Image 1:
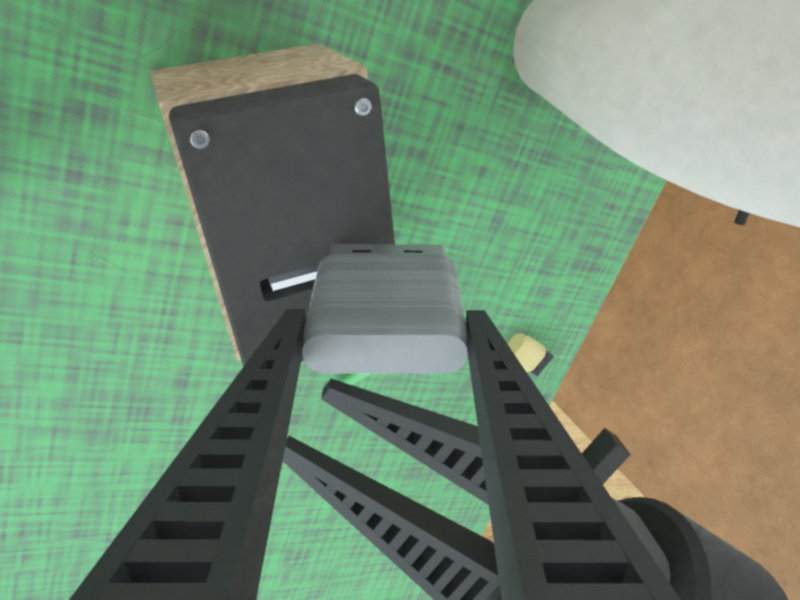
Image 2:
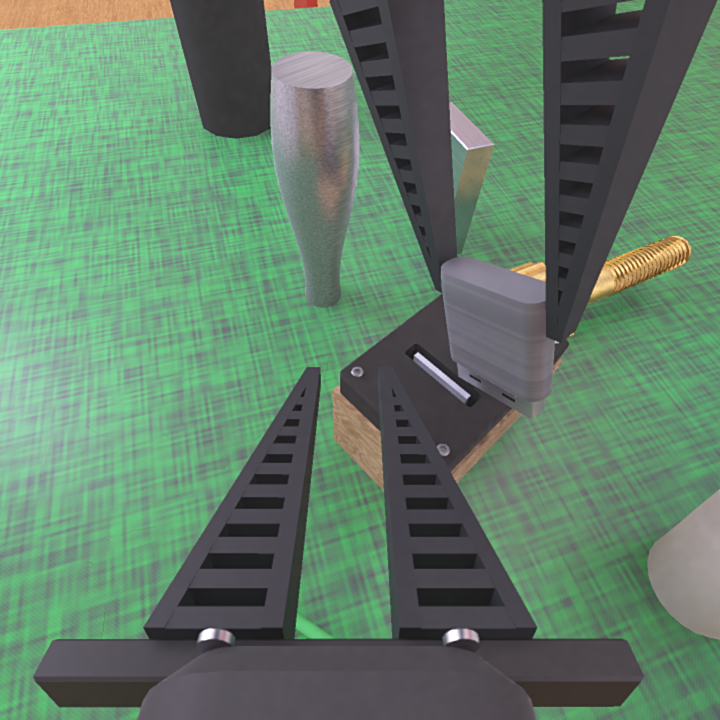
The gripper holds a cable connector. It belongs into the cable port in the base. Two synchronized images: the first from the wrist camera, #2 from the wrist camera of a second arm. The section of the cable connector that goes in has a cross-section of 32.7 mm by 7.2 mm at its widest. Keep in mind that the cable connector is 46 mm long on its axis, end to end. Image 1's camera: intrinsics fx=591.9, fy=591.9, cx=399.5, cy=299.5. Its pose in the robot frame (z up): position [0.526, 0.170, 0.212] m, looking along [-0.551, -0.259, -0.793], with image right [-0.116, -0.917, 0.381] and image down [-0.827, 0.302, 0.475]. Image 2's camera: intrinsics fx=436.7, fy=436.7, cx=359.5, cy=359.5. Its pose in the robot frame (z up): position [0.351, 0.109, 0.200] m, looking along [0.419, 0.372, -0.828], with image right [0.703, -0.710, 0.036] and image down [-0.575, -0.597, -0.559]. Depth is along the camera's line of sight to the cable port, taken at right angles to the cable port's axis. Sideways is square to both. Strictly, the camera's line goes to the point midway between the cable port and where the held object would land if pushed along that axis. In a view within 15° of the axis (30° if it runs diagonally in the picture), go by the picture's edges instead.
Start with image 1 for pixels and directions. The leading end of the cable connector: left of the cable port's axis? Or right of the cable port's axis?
right

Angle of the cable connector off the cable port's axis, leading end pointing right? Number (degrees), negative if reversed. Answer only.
20

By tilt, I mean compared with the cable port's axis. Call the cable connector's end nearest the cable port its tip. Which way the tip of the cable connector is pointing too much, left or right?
It points too much to the right.

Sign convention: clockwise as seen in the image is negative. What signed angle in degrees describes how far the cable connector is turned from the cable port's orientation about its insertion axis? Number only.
-5
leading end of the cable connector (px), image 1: (387, 254)
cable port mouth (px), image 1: (316, 276)
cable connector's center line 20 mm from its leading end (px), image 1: (386, 292)
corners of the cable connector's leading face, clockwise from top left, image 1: (330, 243), (444, 244), (443, 265), (331, 265)
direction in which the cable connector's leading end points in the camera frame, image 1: [0.00, -0.55, 0.83]
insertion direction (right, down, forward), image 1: [-0.38, -0.48, 0.79]
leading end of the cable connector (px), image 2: (498, 390)
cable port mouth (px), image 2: (442, 373)
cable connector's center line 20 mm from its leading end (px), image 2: (496, 347)
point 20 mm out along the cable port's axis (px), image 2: (453, 342)
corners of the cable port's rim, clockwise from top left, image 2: (403, 352), (416, 342), (482, 396), (470, 408)
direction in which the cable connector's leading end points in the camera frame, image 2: [0.23, 0.75, 0.62]
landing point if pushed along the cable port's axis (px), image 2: (492, 400)
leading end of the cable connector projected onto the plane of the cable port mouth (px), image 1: (378, 244)

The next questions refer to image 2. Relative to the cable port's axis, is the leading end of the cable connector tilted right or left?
right
